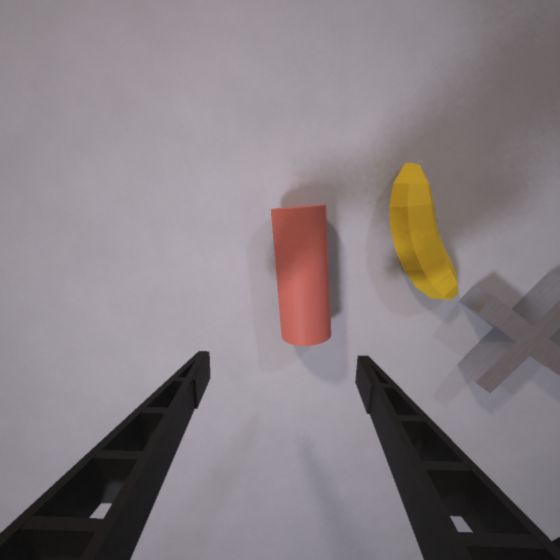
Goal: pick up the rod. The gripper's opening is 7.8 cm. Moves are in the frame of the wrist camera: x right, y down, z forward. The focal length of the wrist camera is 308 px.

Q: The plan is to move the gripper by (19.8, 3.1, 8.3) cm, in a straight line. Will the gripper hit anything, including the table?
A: Yes.
